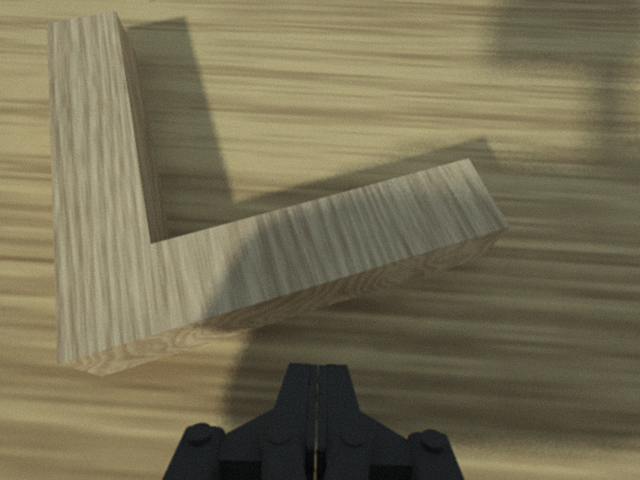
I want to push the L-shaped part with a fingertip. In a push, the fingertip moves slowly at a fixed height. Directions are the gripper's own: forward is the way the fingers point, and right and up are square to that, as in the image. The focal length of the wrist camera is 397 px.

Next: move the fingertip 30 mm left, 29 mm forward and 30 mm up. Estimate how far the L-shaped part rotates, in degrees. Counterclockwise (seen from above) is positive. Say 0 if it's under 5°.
0

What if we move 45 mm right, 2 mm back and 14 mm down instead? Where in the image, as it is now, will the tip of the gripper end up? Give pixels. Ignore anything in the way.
[485, 444]

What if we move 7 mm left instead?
[289, 387]

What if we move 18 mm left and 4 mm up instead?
[248, 373]

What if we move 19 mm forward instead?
[318, 346]

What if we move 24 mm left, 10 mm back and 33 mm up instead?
[207, 283]
